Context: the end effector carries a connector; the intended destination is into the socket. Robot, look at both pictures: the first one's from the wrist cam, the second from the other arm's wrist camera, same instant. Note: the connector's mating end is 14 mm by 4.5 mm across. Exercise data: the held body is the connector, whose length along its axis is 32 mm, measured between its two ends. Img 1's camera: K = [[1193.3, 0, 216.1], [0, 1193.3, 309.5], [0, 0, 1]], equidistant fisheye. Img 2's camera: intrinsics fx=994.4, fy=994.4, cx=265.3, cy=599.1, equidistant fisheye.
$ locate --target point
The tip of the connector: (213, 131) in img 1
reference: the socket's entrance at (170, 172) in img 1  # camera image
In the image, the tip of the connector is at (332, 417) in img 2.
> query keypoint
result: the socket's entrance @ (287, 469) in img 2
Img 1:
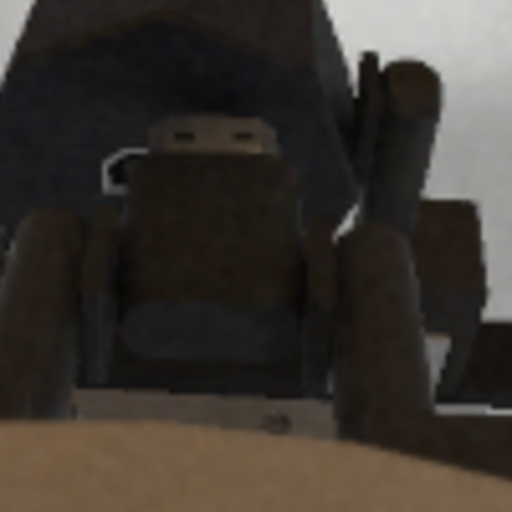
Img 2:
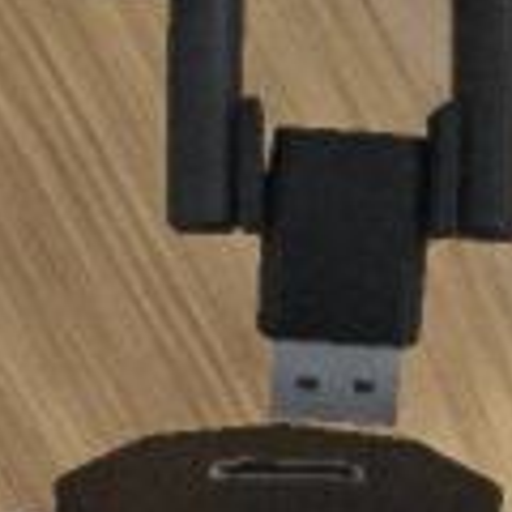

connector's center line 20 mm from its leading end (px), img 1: (211, 247)
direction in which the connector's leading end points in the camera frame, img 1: [0.00, -0.68, 0.74]
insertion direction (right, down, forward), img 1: [0.04, -0.67, 0.74]
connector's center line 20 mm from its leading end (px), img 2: (344, 240)
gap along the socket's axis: 3.6 mm
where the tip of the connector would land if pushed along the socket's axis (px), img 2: (331, 448)
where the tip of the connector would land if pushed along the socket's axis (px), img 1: (214, 114)
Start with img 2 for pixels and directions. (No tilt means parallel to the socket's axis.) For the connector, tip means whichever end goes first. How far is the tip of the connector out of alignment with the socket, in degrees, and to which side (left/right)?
2 degrees, left
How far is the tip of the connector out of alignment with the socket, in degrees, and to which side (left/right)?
2 degrees, left
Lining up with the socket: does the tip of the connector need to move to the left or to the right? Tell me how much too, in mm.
4.8 mm left
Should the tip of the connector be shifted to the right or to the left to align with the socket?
left
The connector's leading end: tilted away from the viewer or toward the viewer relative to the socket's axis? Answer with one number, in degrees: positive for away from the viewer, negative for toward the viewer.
0
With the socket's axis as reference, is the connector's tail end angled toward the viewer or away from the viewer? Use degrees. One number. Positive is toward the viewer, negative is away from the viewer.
0
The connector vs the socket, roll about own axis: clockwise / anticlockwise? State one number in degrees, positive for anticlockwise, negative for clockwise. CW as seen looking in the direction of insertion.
0
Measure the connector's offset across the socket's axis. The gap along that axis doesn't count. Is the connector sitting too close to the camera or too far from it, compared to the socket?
Too far
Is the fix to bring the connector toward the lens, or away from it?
Toward the lens, 8.4 mm.
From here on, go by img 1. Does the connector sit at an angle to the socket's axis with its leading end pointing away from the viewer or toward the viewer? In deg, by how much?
0°
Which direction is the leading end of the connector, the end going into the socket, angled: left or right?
left
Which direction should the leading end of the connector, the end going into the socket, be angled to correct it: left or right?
right
